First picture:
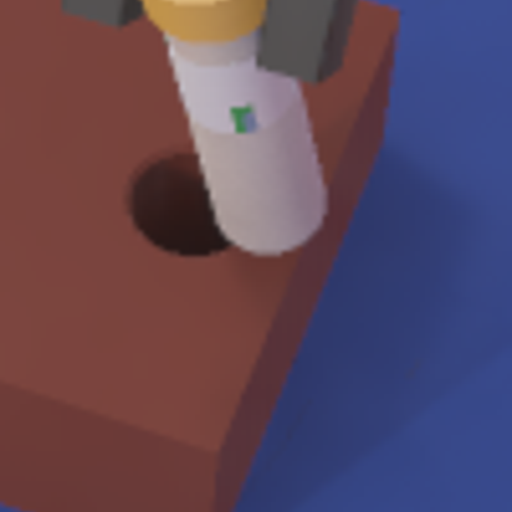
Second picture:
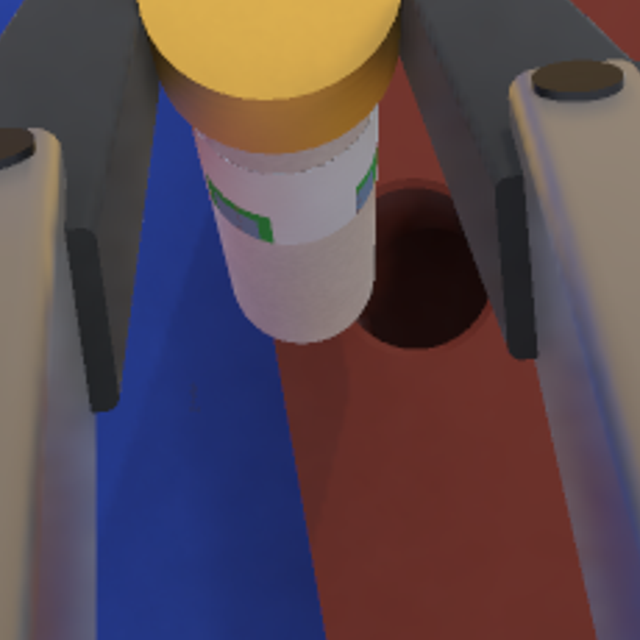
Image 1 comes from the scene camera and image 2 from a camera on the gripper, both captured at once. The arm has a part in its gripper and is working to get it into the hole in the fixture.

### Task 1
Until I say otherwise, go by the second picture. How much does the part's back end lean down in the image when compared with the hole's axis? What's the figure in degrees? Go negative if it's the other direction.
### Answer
-10
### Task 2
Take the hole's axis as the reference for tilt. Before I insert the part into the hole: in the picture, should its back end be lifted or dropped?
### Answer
Dropped
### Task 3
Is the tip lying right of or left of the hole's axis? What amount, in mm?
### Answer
Left, 12.0 mm
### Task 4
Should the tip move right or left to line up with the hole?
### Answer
Right
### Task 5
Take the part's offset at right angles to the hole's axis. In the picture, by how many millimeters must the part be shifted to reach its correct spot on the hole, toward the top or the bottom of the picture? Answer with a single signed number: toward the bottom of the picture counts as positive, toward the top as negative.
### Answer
-1.3 mm
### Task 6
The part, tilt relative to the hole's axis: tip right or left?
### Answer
Left
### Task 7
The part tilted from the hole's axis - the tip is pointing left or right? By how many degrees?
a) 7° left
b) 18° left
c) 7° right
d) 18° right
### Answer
a
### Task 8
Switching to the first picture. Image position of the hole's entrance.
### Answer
(192, 200)
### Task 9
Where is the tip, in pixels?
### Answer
(271, 208)
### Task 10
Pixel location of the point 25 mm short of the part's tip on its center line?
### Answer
(248, 118)
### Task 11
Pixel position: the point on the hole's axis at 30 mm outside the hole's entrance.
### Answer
(202, 76)
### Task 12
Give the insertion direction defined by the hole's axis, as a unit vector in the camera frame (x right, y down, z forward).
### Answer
[0.00, 0.63, 0.77]
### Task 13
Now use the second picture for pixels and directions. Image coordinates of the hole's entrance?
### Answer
(413, 265)
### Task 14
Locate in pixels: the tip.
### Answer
(303, 273)
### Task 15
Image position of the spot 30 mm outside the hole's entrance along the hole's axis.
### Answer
(387, 223)
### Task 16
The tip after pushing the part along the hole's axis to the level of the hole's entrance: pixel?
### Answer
(310, 279)
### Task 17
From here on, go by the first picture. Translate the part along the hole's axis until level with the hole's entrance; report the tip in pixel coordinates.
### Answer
(269, 230)
